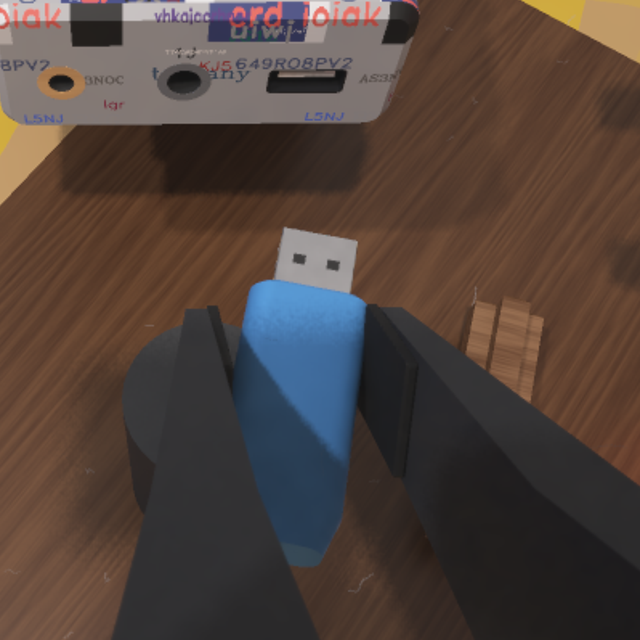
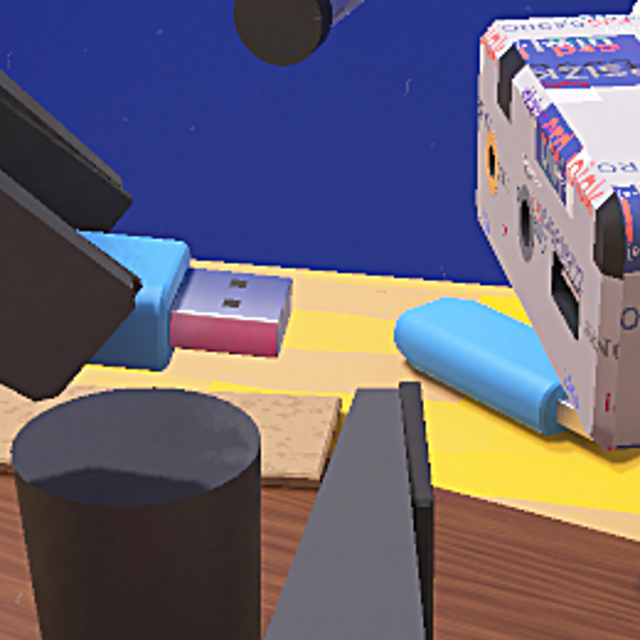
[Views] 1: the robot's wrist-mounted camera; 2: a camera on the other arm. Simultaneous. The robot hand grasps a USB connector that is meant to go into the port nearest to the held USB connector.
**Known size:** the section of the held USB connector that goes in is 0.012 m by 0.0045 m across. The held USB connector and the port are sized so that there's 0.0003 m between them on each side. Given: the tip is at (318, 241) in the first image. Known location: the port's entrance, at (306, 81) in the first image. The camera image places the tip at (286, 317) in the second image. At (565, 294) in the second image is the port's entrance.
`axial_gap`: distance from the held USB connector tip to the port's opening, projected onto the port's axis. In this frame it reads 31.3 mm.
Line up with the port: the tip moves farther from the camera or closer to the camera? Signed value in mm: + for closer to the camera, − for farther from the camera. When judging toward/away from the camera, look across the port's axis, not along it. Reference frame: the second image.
0.6
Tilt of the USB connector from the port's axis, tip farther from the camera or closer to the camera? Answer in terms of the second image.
Closer
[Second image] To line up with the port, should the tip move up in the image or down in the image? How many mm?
Up, 0.5 mm
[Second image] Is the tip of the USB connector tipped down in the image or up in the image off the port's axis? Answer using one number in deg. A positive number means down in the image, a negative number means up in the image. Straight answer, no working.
10
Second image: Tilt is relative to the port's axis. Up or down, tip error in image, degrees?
Down 10°
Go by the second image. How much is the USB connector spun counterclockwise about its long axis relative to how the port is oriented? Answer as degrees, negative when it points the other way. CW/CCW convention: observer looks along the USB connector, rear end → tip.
0
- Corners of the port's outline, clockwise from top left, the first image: (271, 71), (346, 70), (340, 91), (267, 91)
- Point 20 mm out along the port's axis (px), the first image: (315, 179)
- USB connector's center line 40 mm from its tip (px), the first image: (281, 466)
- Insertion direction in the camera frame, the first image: [-0.02, -0.93, 0.38]
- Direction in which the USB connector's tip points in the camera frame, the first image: [0.21, -0.87, 0.44]
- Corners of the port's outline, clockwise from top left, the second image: (553, 250), (579, 296), (577, 339), (551, 292)
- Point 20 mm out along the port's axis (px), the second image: (387, 306)
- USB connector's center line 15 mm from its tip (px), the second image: (150, 303)
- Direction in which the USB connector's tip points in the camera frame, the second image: [0.99, 0.11, -0.02]
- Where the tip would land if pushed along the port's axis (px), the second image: (564, 298)
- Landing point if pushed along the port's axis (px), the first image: (303, 84)
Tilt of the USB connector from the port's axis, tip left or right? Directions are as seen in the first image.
Right
